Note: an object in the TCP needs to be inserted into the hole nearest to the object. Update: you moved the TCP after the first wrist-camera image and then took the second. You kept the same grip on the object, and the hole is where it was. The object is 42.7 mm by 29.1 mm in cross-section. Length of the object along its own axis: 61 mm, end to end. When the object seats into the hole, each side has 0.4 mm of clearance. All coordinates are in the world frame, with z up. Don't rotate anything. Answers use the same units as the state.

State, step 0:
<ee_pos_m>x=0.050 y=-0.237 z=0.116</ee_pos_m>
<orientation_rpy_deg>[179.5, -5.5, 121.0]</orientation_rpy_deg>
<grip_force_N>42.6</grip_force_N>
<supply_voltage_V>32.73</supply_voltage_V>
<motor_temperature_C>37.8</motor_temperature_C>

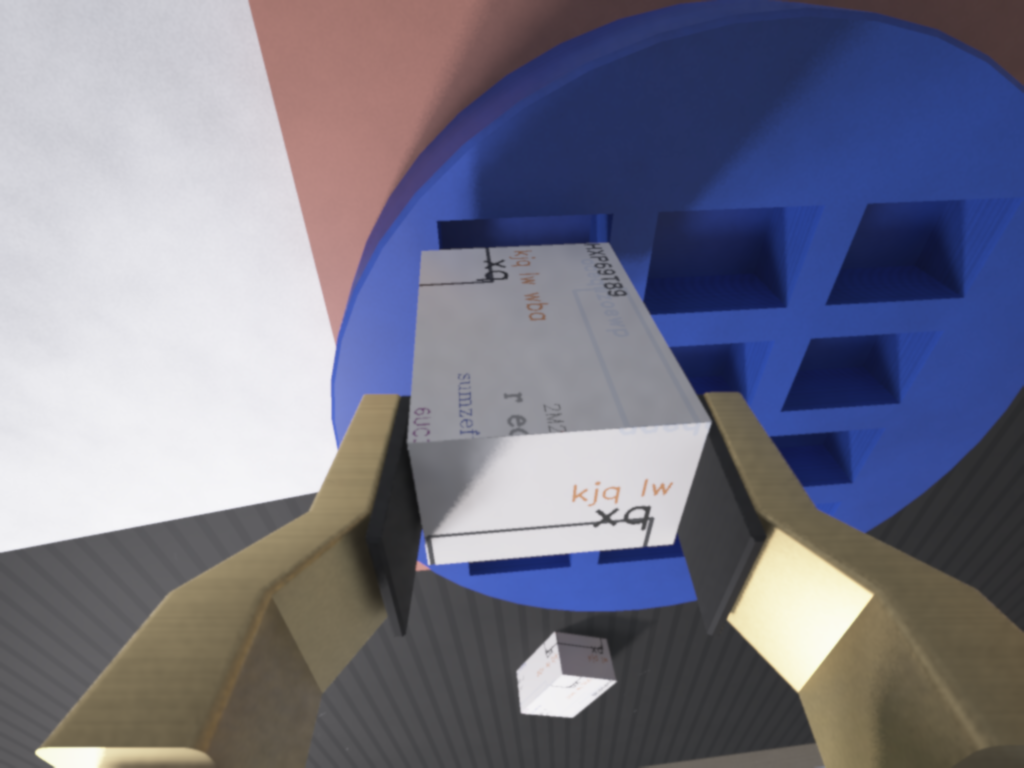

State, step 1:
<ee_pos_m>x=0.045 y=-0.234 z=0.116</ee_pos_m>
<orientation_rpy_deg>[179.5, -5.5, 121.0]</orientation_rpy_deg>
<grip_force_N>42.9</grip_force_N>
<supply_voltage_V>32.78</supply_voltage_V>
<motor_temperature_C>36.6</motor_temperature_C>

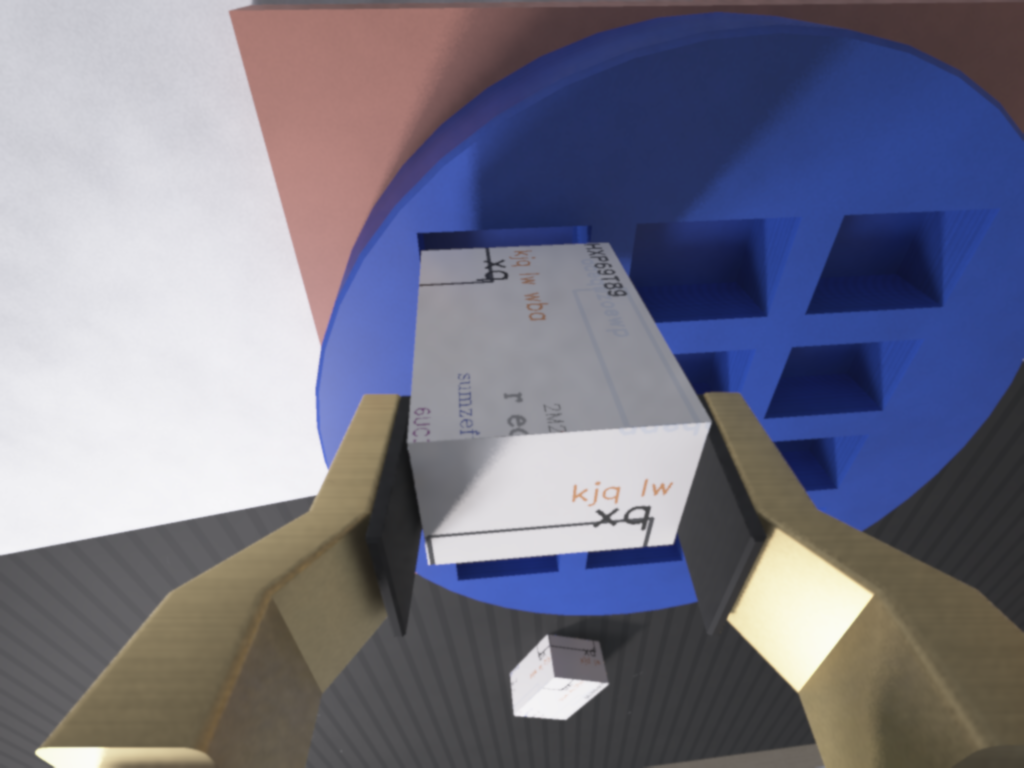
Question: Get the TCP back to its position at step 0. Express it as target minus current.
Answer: x=0.005 y=-0.003 z=0.000

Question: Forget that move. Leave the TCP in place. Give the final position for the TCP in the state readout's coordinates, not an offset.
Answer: x=0.045 y=-0.234 z=0.116

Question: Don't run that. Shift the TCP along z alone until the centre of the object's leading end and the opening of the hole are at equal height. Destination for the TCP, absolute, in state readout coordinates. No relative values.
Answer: x=0.045 y=-0.234 z=0.103
